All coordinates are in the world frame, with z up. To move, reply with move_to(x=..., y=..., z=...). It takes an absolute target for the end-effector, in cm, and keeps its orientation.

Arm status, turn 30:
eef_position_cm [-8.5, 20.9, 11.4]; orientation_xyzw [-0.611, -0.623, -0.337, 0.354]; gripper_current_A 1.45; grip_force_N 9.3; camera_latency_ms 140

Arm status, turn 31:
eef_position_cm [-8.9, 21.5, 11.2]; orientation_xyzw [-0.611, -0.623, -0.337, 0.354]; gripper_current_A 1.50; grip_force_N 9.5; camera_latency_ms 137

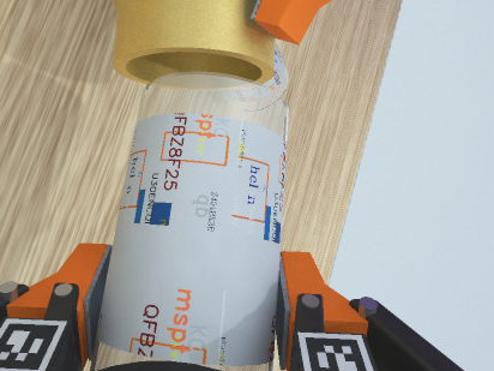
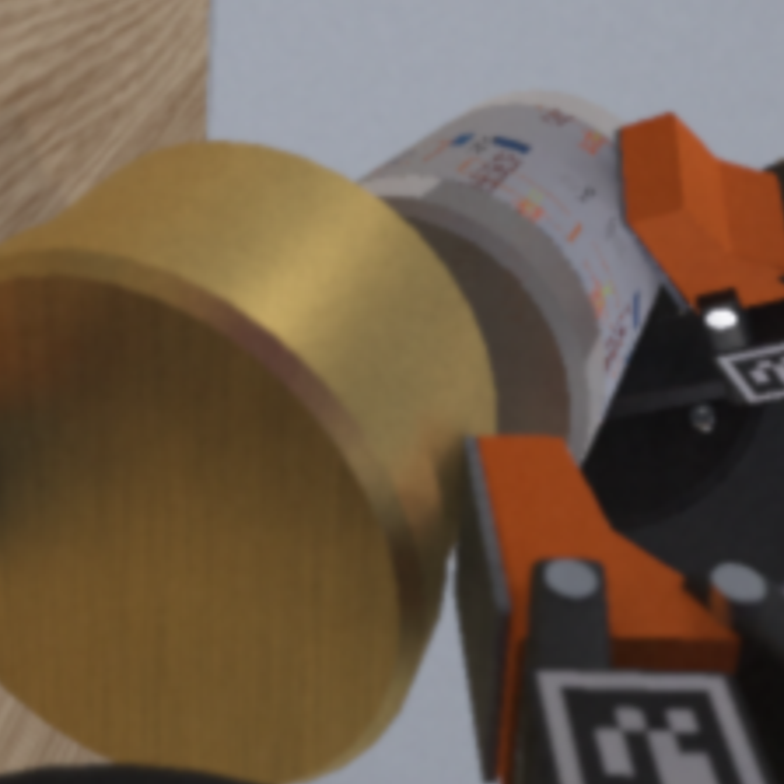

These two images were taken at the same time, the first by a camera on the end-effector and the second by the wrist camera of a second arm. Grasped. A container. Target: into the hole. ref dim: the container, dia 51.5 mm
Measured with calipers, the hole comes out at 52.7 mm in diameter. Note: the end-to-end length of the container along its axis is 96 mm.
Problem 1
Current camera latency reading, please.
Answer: 137 ms
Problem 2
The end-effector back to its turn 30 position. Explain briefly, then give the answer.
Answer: Now at [-8.9, 21.5, 11.2]
Move by [0.4, -0.6, 0.2]
x: -8.9 + 0.4 = -8.5
y: 21.5 - 0.6 = 20.9
z: 11.2 + 0.2 = 11.4
So: move_to(x=-8.5, y=20.9, z=11.4)
